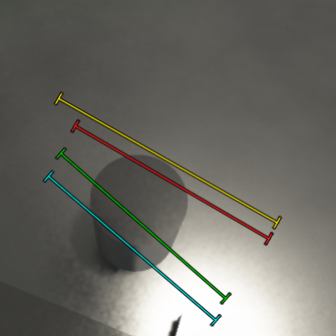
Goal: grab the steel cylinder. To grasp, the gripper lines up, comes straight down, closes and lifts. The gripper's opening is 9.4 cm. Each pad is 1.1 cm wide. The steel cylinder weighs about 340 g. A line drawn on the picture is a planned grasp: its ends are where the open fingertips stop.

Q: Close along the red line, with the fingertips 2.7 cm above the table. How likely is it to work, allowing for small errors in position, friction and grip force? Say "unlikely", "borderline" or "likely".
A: unlikely
